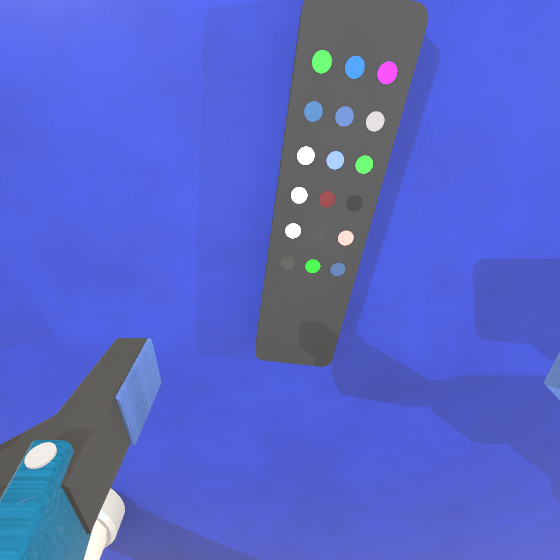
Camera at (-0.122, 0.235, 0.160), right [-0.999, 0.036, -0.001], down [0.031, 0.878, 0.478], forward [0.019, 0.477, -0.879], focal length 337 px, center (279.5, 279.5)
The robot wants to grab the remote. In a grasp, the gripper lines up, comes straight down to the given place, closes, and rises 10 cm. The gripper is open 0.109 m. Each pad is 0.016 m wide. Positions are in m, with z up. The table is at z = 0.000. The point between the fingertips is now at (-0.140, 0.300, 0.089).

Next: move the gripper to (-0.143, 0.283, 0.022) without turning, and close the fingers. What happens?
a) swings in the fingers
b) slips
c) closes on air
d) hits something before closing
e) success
c

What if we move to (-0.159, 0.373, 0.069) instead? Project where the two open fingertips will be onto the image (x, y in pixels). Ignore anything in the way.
(251, 458) and (505, 458)
